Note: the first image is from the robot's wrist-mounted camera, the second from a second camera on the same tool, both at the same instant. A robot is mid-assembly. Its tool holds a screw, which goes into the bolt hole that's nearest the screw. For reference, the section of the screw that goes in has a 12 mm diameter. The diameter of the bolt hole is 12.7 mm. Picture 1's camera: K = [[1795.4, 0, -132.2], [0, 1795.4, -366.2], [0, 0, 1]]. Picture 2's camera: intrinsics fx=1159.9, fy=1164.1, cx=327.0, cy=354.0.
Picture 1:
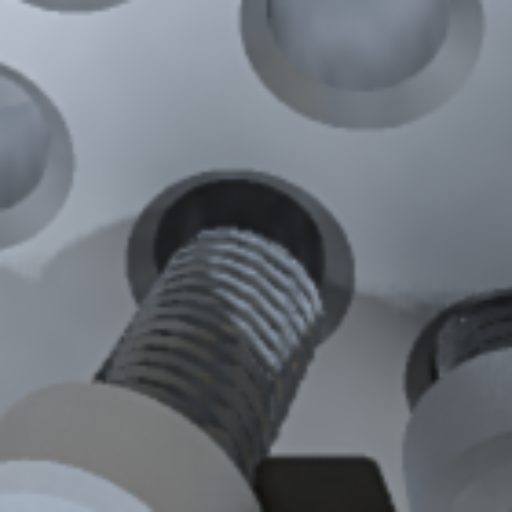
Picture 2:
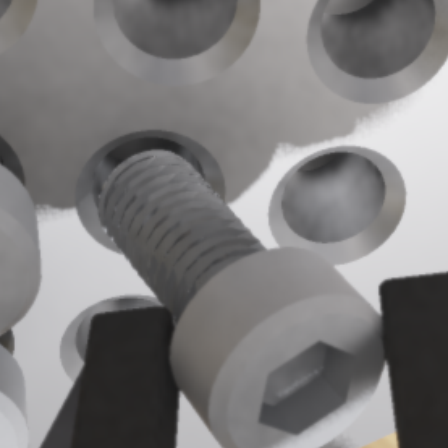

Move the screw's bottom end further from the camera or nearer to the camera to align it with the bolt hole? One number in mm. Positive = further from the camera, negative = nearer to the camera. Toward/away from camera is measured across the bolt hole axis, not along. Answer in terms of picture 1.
-1
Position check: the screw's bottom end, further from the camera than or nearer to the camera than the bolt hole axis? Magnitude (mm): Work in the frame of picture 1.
1 mm further
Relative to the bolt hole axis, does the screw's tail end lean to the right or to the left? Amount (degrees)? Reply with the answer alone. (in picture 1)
17° left
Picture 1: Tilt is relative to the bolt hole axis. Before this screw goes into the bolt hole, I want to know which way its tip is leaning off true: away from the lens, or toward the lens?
Away from the lens
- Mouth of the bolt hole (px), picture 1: (239, 269)
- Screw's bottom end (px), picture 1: (244, 300)
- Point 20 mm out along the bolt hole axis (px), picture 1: (243, 455)
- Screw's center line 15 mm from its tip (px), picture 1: (180, 416)
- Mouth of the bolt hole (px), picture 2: (151, 196)
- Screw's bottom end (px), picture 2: (146, 196)
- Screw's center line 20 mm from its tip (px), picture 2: (229, 295)
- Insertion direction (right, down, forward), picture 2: [-0.23, -0.64, 0.73]
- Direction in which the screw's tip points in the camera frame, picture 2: [-0.51, -0.57, 0.65]
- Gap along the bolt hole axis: 2 mm
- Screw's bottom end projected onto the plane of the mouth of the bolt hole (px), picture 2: (145, 187)
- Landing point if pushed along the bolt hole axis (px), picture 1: (244, 285)
